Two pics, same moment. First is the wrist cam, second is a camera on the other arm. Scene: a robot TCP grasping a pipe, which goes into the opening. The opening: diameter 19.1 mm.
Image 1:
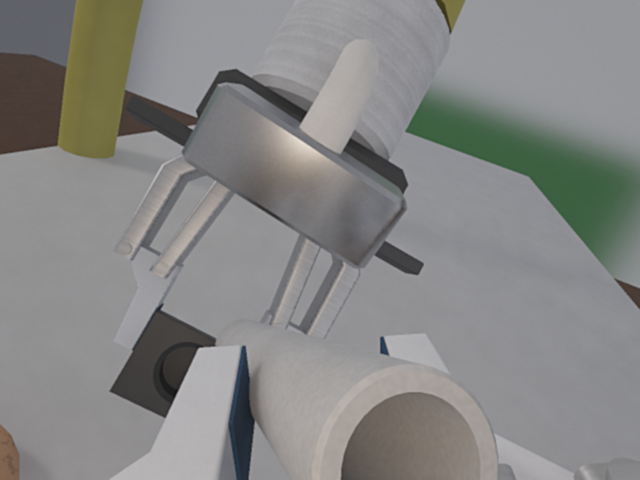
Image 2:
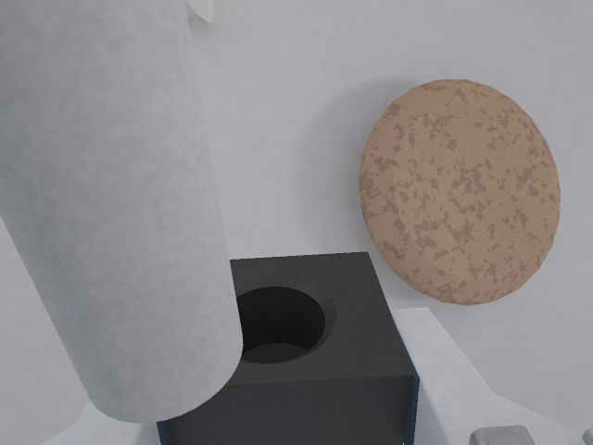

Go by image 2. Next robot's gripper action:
Swing the pipe's tail end 2° right, pivoting on its leading end. Shift the pipe 15.5 mm right and 16.3 mm away from the camera. Then slide it straight in.
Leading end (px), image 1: (241, 345)
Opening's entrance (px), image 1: (185, 373)
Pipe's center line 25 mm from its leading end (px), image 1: (251, 352)
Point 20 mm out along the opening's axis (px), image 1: (182, 382)
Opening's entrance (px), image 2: (271, 312)
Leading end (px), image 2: (166, 351)
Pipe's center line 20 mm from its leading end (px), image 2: (122, 212)
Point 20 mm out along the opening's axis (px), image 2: (263, 212)
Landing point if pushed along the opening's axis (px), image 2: (181, 412)
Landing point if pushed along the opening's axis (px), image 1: (239, 342)
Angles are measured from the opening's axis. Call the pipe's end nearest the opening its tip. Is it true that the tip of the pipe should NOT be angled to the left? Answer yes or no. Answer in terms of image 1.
yes
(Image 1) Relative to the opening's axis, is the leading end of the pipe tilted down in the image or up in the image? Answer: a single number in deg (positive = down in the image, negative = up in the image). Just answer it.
0
